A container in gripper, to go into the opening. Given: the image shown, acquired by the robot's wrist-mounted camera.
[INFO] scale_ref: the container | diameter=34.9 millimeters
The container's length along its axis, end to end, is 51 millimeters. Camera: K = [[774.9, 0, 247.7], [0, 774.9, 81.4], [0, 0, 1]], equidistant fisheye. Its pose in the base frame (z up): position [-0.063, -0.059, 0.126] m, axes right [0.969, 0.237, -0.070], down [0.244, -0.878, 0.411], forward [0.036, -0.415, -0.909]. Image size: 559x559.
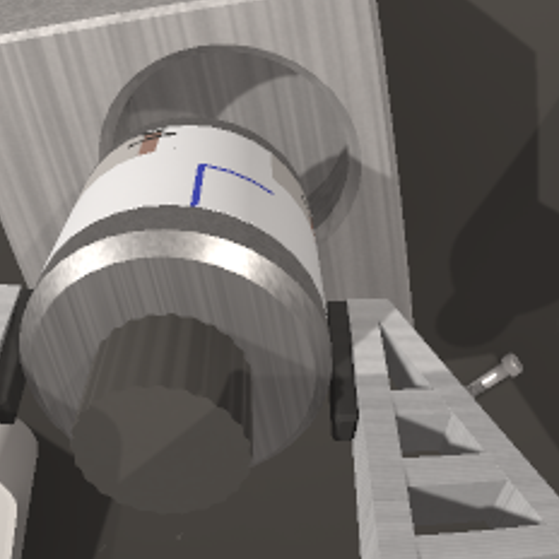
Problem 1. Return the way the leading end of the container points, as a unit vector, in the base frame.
[-0.03, -0.15, -0.99]

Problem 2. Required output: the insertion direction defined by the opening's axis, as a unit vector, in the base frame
[0.00, 0.00, -1.00]

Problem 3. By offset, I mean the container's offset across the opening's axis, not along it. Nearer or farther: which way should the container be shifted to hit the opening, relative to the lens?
Nearer

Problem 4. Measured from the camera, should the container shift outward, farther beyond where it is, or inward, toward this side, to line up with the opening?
Inward

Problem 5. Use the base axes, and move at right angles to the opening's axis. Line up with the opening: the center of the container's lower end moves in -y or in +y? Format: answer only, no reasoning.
+y

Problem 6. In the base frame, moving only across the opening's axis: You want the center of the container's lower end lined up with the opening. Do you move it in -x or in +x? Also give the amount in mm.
+x, 3.2 mm

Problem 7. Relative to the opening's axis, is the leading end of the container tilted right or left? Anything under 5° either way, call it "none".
none

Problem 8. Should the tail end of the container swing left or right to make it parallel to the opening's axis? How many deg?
left, 2°

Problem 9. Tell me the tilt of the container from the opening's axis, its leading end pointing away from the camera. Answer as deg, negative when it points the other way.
9

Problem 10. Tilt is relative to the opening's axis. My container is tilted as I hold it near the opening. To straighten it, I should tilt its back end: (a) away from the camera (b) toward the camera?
a

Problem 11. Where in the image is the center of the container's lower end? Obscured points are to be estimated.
[196, 220]

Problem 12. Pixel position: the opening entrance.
[228, 168]

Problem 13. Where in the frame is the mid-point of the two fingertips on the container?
[181, 308]

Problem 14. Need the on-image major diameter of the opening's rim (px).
239 px

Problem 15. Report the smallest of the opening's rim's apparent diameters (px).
205 px

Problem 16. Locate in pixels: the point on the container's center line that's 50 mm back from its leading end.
[161, 445]

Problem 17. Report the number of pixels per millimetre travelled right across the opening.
6.1

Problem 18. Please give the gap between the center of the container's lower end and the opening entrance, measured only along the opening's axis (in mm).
12.0 mm

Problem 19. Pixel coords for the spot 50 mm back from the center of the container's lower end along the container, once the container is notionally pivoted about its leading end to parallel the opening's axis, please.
[136, 489]

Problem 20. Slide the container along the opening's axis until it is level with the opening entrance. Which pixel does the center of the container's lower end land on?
[205, 179]
